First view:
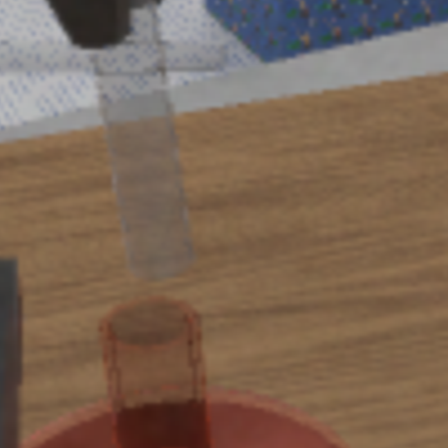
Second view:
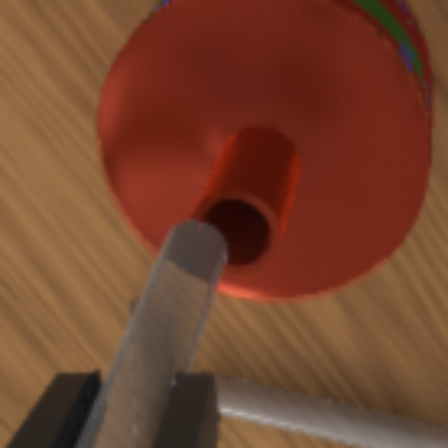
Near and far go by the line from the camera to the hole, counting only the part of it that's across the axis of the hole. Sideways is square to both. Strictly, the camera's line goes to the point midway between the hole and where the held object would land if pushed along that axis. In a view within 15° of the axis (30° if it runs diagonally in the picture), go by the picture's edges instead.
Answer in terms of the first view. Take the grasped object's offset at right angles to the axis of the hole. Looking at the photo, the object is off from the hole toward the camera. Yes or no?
No

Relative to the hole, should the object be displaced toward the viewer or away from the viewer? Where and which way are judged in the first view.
Toward the viewer

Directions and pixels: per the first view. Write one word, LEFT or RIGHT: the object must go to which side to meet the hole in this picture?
LEFT

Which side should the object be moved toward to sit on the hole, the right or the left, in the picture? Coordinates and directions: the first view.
left

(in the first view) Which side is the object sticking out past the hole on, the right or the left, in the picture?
right

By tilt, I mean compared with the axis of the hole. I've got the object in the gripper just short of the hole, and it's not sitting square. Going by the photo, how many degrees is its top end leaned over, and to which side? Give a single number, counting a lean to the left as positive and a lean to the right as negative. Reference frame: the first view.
3°

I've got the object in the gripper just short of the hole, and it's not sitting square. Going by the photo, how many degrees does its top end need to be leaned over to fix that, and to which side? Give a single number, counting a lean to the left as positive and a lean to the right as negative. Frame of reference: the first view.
-3°
